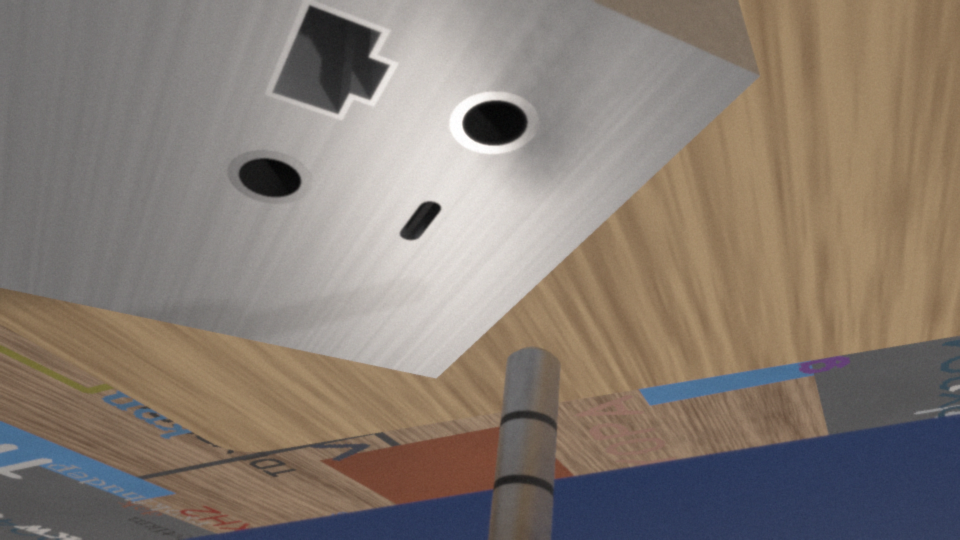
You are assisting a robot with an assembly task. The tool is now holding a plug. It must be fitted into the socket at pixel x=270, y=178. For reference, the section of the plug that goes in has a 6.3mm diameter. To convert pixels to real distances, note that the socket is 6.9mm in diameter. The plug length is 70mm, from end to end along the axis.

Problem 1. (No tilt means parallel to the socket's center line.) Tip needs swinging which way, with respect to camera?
Toward the camera.

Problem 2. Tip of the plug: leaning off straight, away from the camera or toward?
Away

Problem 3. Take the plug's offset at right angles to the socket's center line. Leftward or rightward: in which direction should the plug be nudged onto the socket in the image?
Leftward

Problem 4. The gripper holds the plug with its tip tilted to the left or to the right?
The tip is tilted to the right.

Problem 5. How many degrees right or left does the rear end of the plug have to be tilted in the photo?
8° right.

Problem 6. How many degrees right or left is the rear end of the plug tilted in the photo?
8° left.

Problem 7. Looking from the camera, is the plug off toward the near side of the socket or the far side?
Far side

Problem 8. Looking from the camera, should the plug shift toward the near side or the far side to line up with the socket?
Near side

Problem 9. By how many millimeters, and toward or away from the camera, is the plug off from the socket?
12.8 mm away from the camera.
